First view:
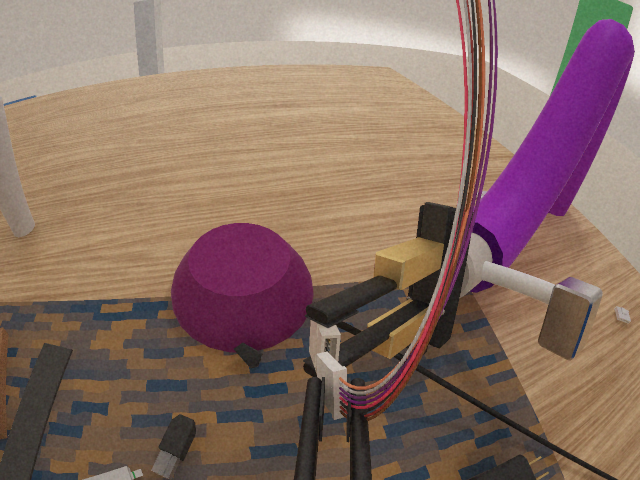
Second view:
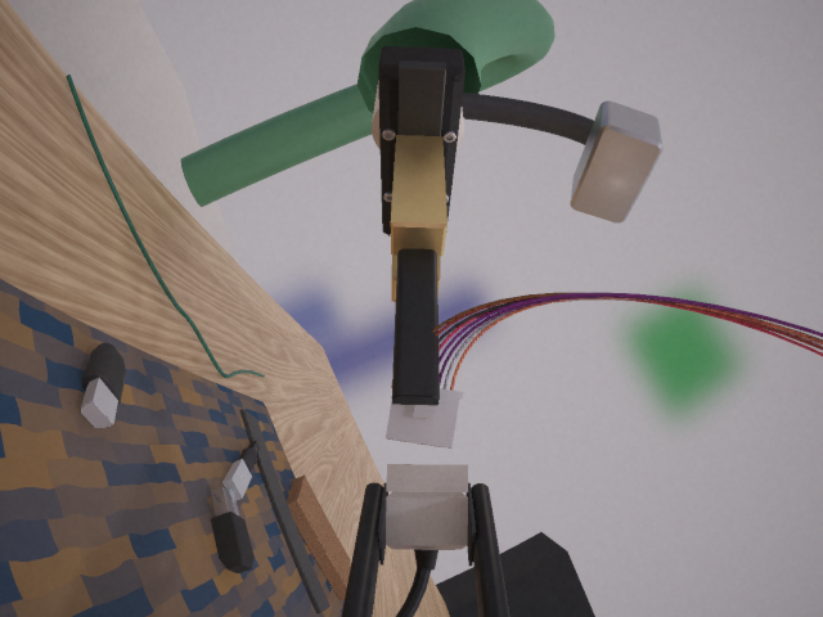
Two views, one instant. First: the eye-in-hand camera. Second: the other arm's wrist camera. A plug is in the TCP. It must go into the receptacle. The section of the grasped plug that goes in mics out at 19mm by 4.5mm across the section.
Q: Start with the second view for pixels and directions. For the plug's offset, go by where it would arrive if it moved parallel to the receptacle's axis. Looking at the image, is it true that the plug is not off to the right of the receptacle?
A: Yes
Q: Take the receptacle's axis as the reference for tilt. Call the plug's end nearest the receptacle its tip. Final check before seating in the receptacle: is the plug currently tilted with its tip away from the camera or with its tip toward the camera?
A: It is tilted with its tip 10° away from the camera.
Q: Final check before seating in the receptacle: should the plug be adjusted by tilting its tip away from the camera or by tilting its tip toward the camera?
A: It should be adjusted by tilting its tip 10° toward the camera.
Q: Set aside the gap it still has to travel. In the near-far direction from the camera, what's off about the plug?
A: It's too far from the camera.
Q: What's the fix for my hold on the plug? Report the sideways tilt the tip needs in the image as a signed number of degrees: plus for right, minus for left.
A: 8°
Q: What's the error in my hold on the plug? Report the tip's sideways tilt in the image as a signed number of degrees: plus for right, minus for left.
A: -8°
